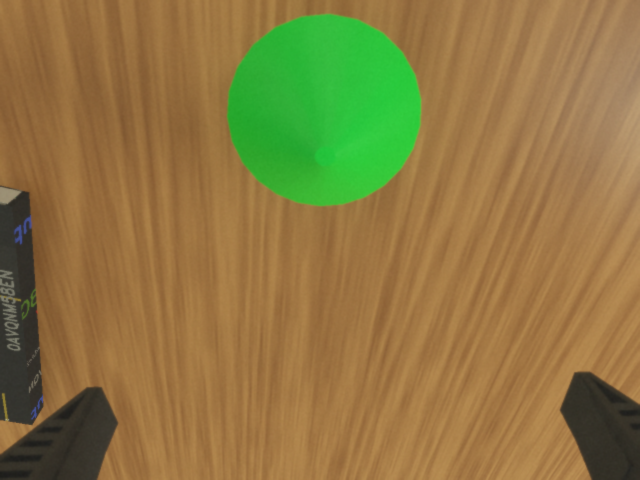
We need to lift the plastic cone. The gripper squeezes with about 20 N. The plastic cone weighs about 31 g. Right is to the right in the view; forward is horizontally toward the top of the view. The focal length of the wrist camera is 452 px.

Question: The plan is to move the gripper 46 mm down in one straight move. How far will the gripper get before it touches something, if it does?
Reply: All the way

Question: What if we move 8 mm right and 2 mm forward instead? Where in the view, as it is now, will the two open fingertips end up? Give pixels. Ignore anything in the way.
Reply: (142, 398) and (604, 384)

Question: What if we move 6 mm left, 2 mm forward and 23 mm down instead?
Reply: (118, 327) and (503, 314)

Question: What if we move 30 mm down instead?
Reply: (151, 313) and (516, 301)
